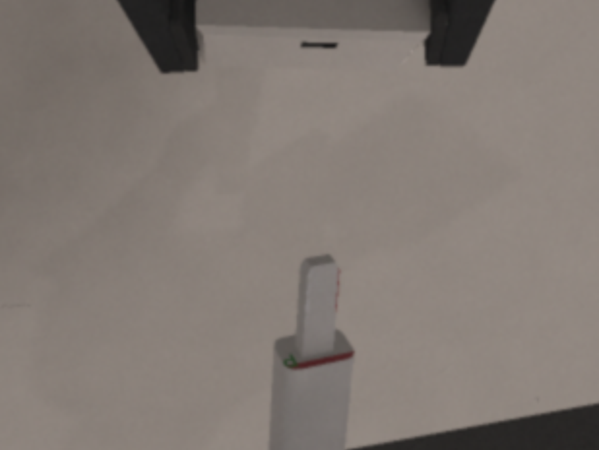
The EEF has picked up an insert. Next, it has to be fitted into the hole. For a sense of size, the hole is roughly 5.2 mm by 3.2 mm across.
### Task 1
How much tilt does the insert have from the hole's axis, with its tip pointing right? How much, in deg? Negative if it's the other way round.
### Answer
+3

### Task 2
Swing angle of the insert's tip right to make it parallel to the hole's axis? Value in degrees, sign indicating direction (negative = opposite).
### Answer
-3

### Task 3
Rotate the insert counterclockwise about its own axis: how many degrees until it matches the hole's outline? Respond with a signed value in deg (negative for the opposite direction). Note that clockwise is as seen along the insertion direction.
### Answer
+19

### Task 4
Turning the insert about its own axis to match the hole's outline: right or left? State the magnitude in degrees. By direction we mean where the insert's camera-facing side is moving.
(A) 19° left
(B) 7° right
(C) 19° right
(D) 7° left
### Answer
A

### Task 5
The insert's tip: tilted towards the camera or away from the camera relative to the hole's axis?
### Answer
towards

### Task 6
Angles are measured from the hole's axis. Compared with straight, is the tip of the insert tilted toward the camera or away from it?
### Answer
The tip is tilted 34° toward the camera.

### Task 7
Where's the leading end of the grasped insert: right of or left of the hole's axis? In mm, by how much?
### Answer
right, 1 mm

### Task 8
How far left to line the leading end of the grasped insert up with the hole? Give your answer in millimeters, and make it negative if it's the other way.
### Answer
+1

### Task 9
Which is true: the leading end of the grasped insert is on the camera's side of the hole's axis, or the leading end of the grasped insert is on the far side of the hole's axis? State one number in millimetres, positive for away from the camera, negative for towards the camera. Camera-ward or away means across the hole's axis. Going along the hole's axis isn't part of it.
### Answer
-5

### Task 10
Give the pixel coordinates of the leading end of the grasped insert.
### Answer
(320, 260)

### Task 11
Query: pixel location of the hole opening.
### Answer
(319, 45)

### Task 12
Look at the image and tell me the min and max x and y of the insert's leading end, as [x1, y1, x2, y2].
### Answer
[305, 253, 335, 266]

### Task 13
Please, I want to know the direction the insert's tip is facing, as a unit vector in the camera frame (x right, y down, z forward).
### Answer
[0.03, -0.91, -0.40]

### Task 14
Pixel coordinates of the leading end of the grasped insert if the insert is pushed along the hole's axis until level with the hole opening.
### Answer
(323, 37)
